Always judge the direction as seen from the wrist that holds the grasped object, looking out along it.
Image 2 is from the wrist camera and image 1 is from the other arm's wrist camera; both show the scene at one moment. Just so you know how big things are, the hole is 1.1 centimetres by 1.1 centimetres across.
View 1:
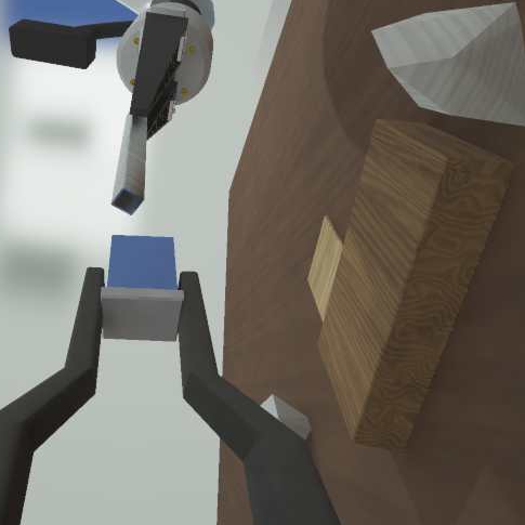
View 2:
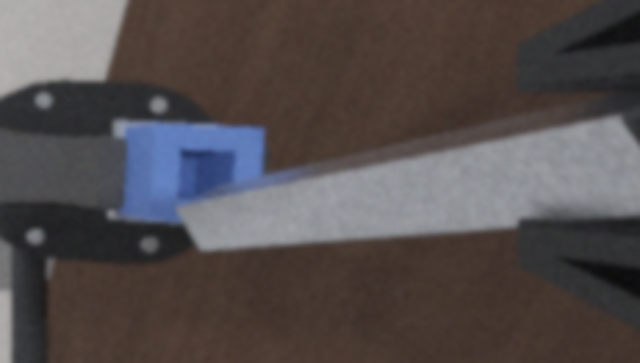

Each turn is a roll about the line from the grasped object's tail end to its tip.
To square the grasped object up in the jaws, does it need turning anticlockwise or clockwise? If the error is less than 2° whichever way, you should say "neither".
Clockwise

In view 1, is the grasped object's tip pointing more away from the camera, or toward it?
Toward

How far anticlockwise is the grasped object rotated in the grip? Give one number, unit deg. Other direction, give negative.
27

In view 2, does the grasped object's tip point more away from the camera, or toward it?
Away
